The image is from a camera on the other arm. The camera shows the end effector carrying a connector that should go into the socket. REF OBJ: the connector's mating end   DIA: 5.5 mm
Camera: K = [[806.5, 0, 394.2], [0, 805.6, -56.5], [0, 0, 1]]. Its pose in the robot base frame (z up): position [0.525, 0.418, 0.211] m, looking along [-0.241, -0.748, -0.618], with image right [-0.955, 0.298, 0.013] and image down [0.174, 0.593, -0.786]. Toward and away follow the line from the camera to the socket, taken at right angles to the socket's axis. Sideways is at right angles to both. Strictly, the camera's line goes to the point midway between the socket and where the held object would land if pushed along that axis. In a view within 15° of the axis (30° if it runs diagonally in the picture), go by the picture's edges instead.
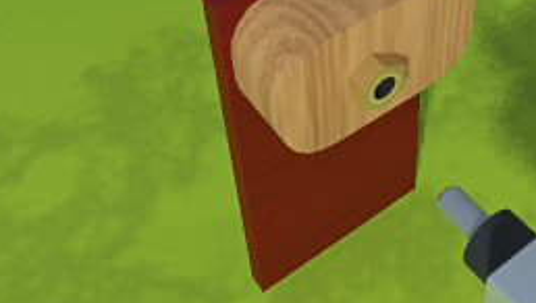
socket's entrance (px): x=384, y=88
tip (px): x=445, y=195
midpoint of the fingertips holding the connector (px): x=533, y=286
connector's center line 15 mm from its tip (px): x=505, y=253
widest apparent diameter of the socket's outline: 28 px
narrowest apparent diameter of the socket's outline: 15 px
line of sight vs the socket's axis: 59 degrees
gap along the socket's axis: 26.5 mm
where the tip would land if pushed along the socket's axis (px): x=357, y=104
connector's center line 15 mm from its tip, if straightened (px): x=504, y=256
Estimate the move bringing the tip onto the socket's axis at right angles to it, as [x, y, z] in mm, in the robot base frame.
[-6.4, -2.5, 0.1]
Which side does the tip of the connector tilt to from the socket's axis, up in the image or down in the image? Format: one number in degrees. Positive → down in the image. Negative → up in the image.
+1
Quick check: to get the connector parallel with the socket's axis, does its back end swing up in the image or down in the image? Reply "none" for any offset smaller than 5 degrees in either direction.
none
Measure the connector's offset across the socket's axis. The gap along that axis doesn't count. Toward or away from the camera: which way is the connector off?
Toward the camera
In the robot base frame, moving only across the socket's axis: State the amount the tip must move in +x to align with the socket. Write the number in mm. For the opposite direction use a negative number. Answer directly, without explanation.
-6.4
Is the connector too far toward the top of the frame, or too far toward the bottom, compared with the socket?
Too far toward the bottom
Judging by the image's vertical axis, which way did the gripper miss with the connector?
Down
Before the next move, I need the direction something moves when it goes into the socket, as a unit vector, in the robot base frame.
[0.36, -0.93, 0.00]
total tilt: 2 degrees
